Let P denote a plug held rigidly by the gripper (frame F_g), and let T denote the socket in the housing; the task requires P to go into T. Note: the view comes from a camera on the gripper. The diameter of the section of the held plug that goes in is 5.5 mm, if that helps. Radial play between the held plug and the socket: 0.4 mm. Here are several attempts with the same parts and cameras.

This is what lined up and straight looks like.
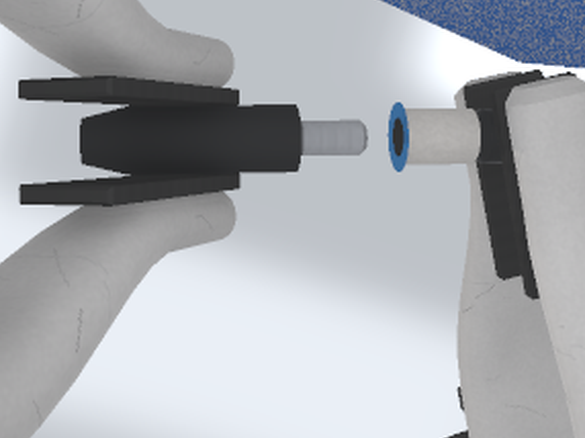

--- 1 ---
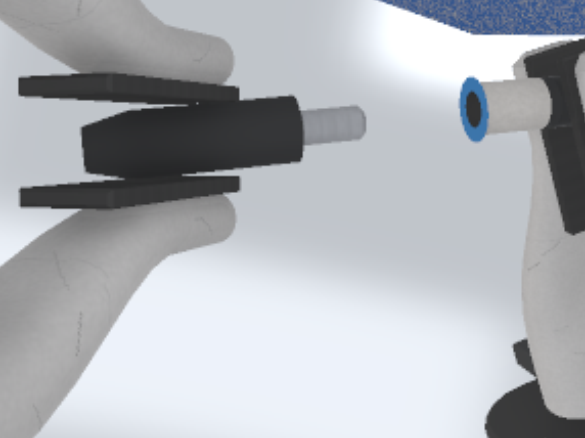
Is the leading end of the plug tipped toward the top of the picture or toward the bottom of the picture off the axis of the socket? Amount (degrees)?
0°
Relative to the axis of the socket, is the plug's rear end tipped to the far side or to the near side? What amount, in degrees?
0°
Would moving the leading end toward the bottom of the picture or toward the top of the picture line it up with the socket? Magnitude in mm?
Up, 0.2 mm

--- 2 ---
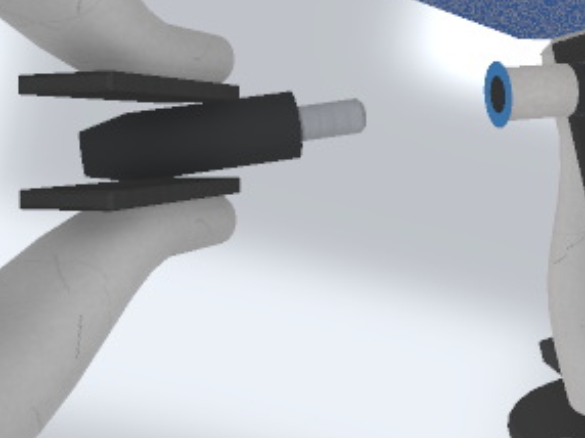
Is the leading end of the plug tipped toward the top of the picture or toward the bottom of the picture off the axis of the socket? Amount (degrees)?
Up, 4°
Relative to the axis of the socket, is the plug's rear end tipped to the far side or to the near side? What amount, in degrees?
0°
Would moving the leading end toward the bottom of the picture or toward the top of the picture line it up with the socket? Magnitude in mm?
Up, 1.7 mm

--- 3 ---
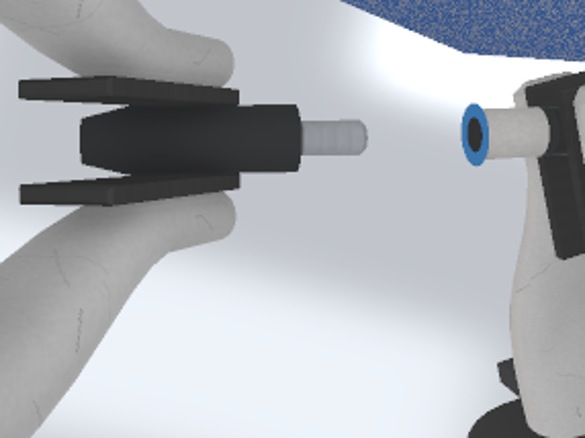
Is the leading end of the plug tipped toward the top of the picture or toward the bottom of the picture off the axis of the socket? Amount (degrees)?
Down, 2°
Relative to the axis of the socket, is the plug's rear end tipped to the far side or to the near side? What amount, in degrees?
Far side, 3°
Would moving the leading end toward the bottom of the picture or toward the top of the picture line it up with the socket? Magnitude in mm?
Down, 0.4 mm

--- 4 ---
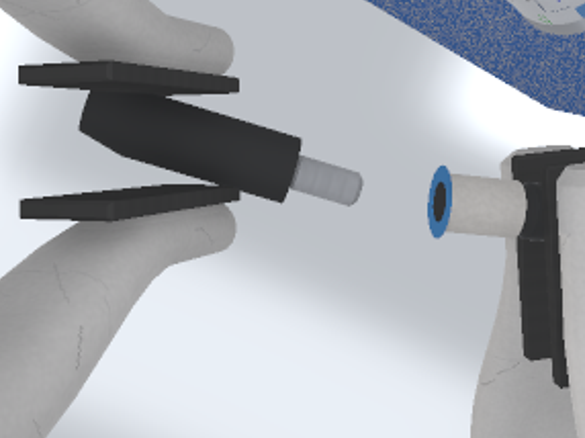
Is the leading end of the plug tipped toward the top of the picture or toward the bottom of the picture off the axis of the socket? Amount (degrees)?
Down, 11°
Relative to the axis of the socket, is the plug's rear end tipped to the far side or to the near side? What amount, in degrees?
Far side, 2°
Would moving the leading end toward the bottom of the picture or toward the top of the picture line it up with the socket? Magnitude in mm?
Down, 0.4 mm

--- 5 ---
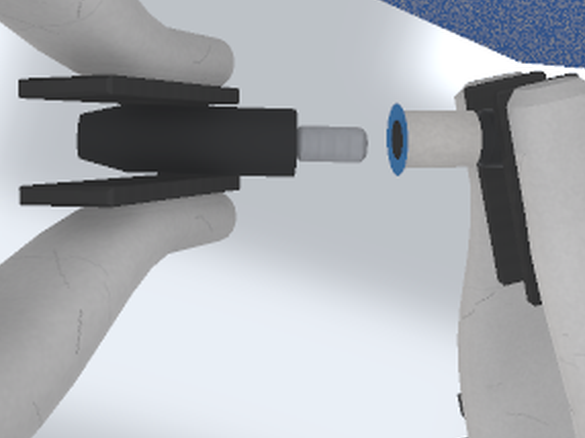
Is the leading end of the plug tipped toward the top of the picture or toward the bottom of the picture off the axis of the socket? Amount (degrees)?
Down, 3°
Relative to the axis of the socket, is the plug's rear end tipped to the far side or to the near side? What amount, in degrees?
Far side, 5°
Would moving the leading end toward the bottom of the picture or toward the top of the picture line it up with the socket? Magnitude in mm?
Up, 0.8 mm
